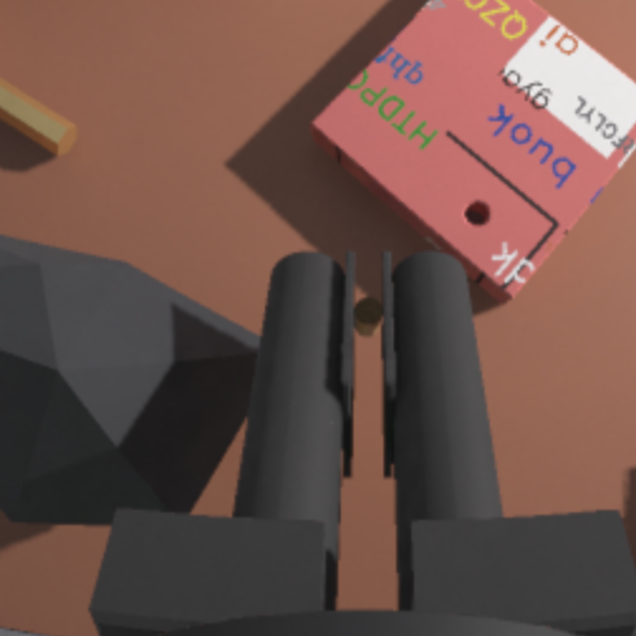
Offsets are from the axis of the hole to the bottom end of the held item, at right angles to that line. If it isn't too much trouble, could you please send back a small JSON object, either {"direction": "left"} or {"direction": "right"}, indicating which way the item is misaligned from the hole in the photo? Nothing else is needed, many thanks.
{"direction": "left"}
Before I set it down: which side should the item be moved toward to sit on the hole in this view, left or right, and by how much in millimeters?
Right, 23 millimeters
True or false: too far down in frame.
True
